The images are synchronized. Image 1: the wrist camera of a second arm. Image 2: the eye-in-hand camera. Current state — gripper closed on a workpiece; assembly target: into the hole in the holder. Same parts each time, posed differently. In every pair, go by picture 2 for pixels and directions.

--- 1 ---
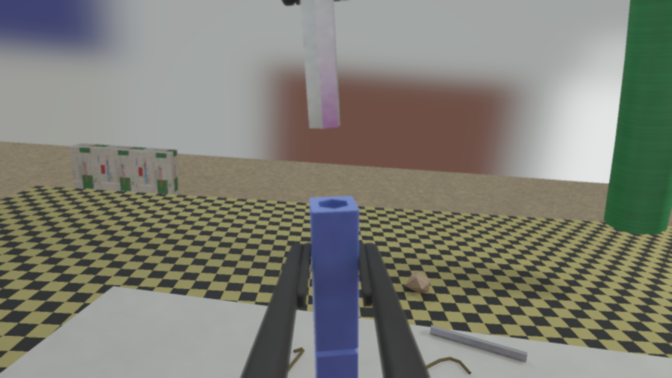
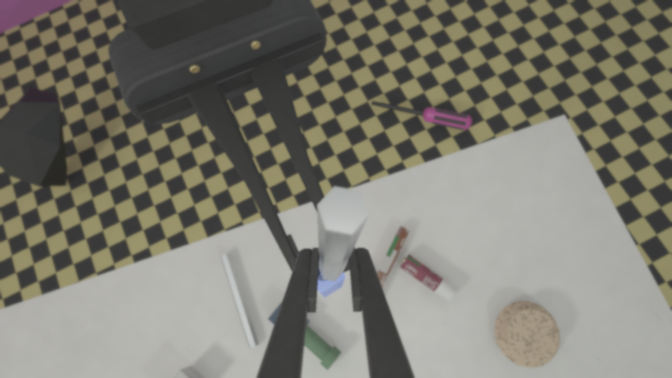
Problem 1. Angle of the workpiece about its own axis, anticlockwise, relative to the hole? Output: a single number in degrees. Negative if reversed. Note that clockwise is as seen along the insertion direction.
-12
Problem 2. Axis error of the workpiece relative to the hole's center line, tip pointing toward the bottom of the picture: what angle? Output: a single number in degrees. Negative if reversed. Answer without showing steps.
2
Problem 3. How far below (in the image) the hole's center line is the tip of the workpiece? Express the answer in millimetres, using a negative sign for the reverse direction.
1.6
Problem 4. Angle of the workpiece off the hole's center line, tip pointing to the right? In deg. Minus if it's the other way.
-2
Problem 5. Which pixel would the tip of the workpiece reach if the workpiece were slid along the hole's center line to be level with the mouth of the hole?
(331, 274)
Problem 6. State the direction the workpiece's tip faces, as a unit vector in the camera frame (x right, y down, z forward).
[-0.04, 0.31, 0.95]

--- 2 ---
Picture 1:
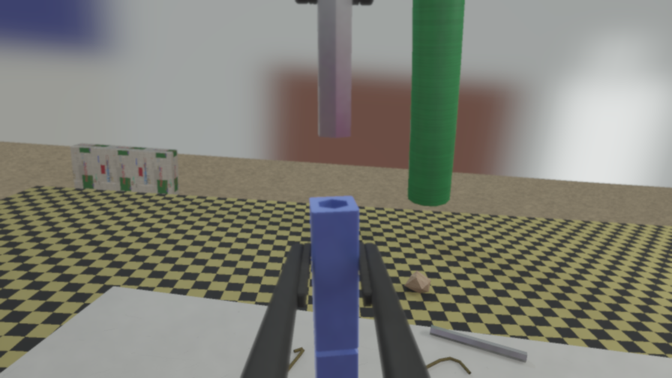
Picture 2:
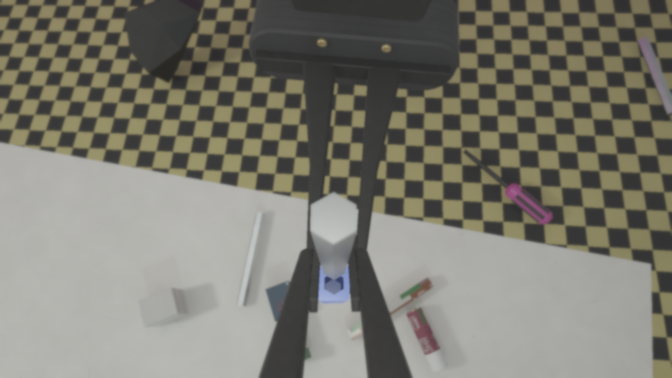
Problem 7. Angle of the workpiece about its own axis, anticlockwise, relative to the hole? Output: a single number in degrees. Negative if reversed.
-1
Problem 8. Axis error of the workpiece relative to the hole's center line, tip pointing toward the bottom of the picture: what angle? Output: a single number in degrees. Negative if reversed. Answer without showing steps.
0
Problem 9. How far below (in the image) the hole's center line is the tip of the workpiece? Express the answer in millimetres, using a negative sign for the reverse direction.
-4.5
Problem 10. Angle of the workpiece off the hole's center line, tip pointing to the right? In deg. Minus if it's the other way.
1
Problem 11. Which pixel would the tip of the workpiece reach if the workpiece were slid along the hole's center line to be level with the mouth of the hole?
(333, 272)
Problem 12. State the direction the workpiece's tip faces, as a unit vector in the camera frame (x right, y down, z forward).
[-0.01, 0.28, 0.96]

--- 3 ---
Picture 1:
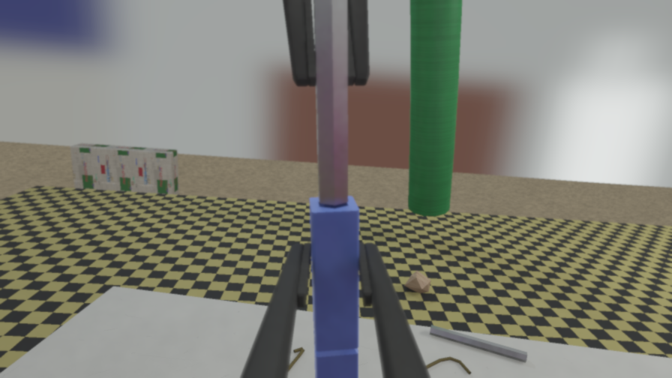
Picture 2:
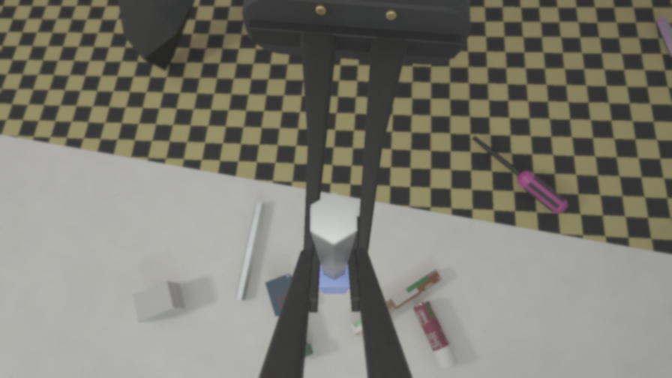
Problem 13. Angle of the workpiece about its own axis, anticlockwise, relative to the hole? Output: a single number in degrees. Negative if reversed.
0
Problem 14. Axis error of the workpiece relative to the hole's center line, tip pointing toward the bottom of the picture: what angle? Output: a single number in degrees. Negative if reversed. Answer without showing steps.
0
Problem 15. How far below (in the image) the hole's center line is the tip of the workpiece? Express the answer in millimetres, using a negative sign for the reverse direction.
0.0
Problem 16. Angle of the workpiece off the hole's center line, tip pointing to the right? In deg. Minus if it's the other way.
0
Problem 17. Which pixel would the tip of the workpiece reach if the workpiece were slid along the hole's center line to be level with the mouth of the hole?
(334, 267)
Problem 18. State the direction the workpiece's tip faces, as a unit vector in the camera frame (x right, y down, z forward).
[-0.01, 0.28, 0.96]

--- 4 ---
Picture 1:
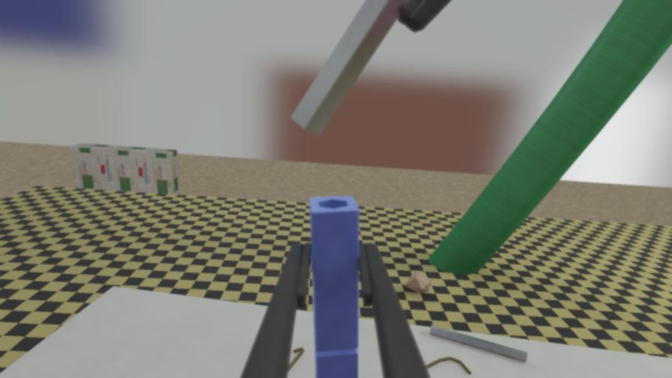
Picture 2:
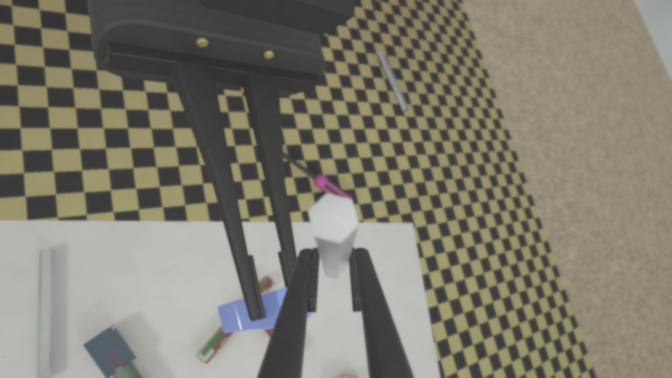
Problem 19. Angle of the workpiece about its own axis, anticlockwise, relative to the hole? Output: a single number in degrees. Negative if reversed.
-4
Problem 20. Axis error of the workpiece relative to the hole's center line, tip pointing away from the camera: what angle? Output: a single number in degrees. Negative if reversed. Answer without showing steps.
35
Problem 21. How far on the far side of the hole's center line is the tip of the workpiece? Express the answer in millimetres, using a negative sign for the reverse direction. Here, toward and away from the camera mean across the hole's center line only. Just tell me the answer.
6.5
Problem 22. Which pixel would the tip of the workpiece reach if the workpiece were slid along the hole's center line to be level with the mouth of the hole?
(302, 276)
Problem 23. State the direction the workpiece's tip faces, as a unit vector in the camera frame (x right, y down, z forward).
[-0.01, 0.28, 0.96]
